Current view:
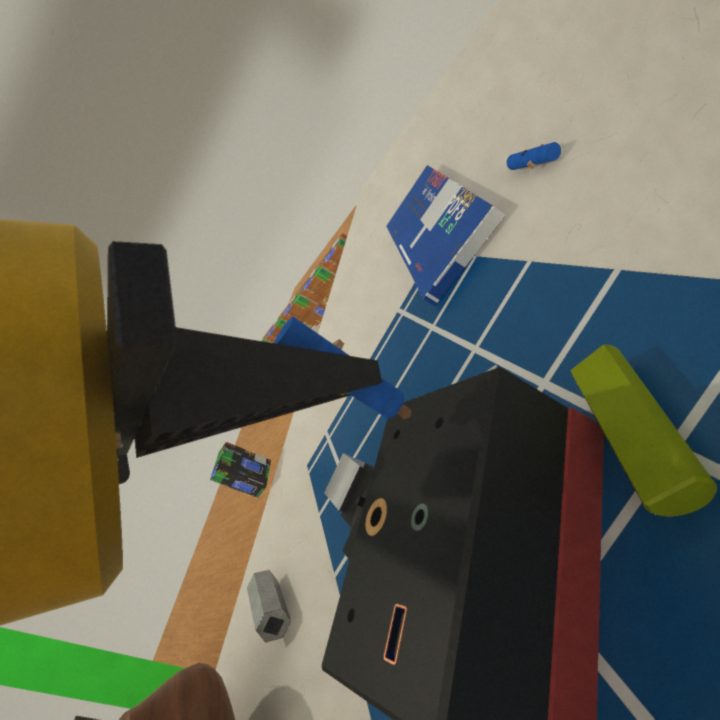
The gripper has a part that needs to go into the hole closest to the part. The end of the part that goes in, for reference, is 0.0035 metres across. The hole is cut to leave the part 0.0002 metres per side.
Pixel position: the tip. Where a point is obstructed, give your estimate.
(408, 414)

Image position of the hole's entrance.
(439, 423)

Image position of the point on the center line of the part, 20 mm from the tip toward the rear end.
(359, 381)

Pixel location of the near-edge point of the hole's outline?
(442, 424)

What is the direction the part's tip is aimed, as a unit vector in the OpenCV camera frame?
[0.78, 0.54, 0.32]

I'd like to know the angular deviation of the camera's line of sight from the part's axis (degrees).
62.0

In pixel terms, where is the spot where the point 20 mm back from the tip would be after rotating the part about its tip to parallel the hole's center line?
(355, 388)

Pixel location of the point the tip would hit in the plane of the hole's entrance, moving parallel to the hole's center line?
(434, 428)

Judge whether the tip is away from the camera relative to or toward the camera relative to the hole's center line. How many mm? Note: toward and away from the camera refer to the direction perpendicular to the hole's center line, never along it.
1.1 mm away

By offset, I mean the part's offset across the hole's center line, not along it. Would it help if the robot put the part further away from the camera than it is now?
No

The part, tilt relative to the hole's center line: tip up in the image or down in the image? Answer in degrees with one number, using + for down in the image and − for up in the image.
6.4

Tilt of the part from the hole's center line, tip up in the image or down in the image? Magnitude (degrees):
6.4° down

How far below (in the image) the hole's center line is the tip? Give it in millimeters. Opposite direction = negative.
2.1

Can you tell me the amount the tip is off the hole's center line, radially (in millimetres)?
2.4
